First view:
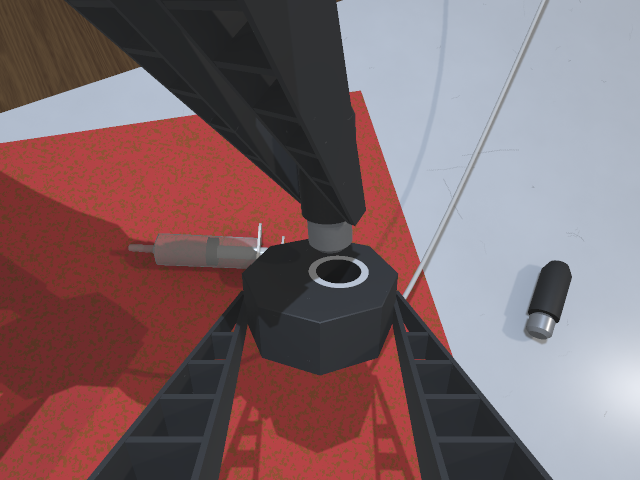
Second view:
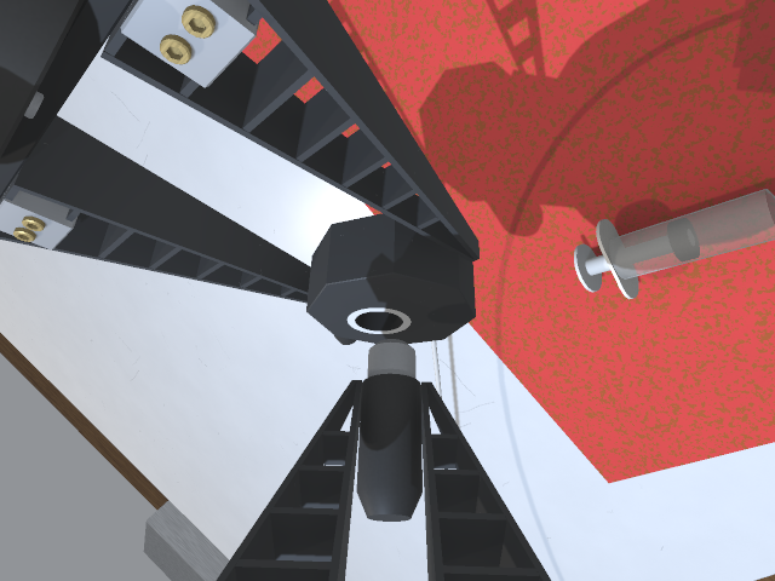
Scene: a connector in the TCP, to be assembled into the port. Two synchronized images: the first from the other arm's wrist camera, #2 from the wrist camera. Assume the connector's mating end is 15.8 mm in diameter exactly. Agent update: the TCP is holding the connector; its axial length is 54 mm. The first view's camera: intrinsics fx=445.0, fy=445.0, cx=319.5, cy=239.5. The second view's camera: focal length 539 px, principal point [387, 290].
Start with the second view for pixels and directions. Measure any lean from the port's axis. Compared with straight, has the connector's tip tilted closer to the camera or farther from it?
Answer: Farther from the camera.

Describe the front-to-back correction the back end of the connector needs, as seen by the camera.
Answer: Leaning away from the camera

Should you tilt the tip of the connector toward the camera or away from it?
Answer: toward

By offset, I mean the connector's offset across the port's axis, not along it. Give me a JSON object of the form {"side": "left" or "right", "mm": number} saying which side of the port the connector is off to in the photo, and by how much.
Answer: {"side": "right", "mm": 4.7}

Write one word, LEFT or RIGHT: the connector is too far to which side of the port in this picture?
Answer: RIGHT

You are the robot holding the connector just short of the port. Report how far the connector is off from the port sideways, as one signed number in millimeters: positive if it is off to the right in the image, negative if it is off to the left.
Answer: +4.7 mm
